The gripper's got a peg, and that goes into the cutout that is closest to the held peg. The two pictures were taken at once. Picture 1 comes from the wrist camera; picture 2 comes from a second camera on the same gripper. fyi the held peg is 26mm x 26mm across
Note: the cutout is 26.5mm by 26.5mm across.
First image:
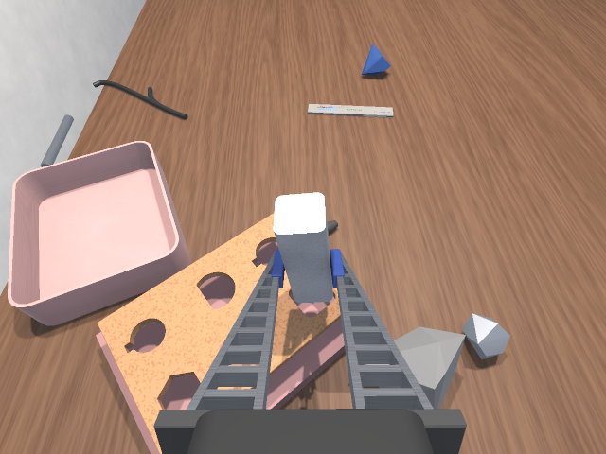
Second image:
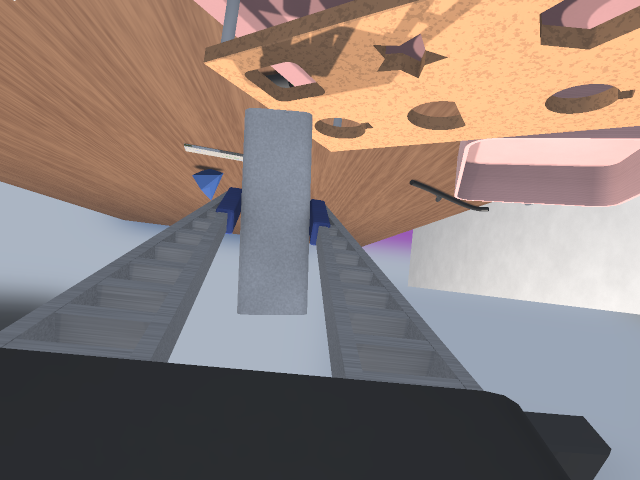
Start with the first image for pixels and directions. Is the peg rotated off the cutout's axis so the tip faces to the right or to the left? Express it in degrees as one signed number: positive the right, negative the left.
5

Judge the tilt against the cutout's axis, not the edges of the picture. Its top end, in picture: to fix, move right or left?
right
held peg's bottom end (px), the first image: [313, 284]
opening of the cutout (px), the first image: [312, 294]
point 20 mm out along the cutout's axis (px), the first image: [312, 281]
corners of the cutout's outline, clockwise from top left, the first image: [286, 292], [314, 271], [338, 297], [309, 320]
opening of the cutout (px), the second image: [285, 83]
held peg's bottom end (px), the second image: [278, 122]
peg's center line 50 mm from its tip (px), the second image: [274, 244]
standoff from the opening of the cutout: 17 mm
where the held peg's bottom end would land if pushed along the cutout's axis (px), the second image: [283, 82]
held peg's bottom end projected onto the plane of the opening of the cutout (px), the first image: [313, 295]

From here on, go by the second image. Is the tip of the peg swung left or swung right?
It's swung left.

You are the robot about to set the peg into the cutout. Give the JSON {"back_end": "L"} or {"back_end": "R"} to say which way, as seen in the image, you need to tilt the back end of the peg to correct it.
{"back_end": "L"}
